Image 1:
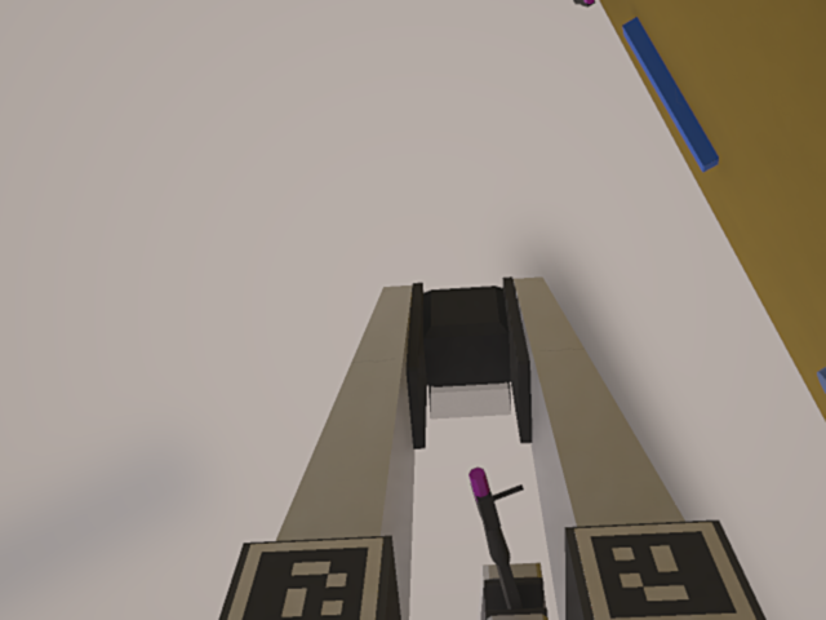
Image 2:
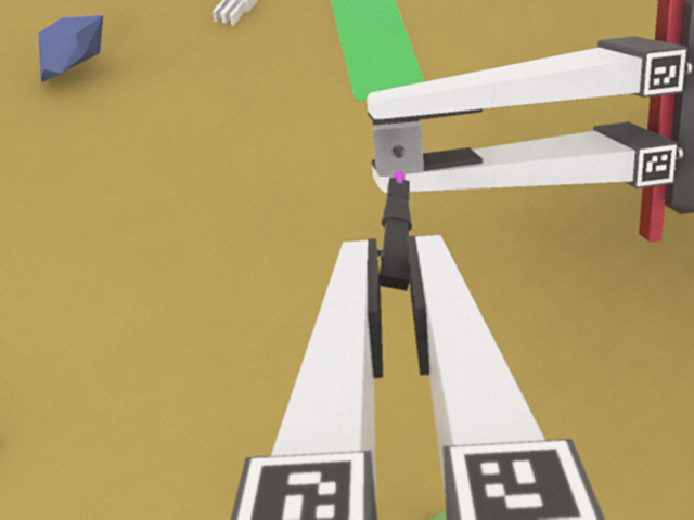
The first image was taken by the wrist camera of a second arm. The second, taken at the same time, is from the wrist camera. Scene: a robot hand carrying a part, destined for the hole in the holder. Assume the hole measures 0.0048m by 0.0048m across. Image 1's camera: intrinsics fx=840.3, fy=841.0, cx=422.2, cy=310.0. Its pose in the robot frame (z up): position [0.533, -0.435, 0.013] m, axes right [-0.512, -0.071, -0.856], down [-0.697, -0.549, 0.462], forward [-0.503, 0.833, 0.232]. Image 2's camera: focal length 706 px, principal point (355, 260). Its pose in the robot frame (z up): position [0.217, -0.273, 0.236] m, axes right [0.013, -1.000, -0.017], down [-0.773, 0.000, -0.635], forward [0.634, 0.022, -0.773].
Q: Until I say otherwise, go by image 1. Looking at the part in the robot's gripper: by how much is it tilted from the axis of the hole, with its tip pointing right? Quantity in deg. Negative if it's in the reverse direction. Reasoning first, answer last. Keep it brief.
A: Tip at (476, 473)
50 mm back along its center line: (509, 588)
If it were straight, that would be at (484, 600)
The difference has a component of 26.2 px right
At about 3.52 px/mm, that's 26.2 / 3.52 = 7.4 mm
Its tail end leans asin(7.4 / 50) = 9° that way, so its tip points left
=> -9

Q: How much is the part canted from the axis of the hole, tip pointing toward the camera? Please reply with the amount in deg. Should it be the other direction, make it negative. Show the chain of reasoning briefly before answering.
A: Tip at (476, 473)
50 mm back along its center line: (509, 588)
If it were straight, that would be at (484, 600)
The difference has a component of 9.7 px away from the camera
At about 2.94 px/mm, that's 9.7 / 2.94 = 3.3 mm
Its tail end leans asin(3.3 / 50) = 4° that way, so its tip points toward the camera
=> 4

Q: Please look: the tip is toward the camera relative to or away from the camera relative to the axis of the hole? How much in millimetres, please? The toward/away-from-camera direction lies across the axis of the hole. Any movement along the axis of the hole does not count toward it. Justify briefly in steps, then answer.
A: Image 1: tip at (476, 473), hole at (469, 391)
Image 2: tip at (398, 175), hole at (398, 151)
Let g be the gap along the axis, d the offset away from image 1's camera, and s the offset to the right in image 1
s ≈ 0.6 mm
In image 1 it looks 20.6 mm out along the axis: 0.77 g - 0.63 d = 20.6
In image 2 it looks -1.0 mm across the axis (right is positive): -1.0 d - 0.07 s = -1.0
Solving: g = 27.5 mm, d = 1.0 mm
=> 1.0 mm away
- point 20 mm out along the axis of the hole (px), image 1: (473, 454)
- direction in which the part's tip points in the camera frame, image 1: [-0.23, -0.77, -0.59]
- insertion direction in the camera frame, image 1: [-0.08, -0.83, -0.55]
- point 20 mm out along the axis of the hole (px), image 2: (400, 167)
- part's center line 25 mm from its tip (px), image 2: (397, 211)
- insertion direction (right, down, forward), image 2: [0.02, -0.41, 0.91]
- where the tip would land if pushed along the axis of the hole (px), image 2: (396, 153)
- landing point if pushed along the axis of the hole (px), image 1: (471, 388)
